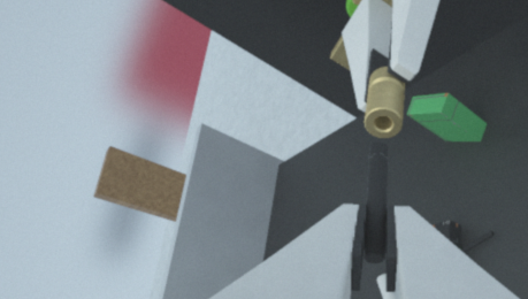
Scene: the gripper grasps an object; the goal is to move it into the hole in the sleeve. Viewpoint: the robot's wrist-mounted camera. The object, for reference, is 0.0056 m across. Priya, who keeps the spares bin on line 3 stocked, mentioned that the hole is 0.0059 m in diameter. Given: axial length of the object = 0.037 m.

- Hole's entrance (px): [383, 124]
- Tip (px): [378, 147]
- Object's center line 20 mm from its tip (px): [376, 204]
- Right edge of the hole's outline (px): [392, 125]
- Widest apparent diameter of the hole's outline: 17 px
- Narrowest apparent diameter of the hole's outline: 14 px
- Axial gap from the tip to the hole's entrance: 19.8 mm

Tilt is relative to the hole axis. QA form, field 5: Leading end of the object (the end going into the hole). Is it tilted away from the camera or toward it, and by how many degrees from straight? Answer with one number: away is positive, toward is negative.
-6°

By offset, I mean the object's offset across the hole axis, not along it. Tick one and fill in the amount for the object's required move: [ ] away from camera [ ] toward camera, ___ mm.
Away from camera, 8.0 mm

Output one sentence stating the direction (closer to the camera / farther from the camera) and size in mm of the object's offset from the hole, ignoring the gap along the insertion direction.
The object is 8.0 mm closer to the camera.
